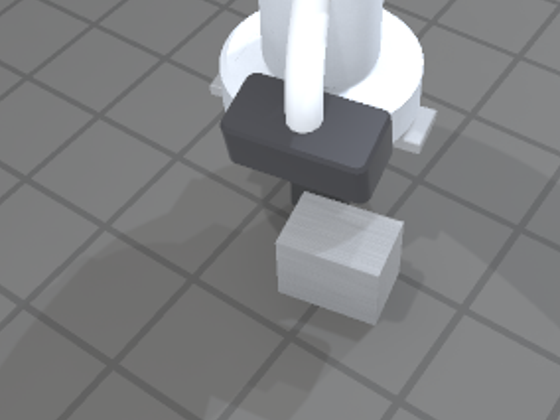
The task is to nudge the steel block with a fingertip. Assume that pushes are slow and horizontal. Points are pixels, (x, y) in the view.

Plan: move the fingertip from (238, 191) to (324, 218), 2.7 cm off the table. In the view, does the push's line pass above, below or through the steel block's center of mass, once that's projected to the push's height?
Above it

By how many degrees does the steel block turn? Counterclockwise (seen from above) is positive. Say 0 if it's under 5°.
-15
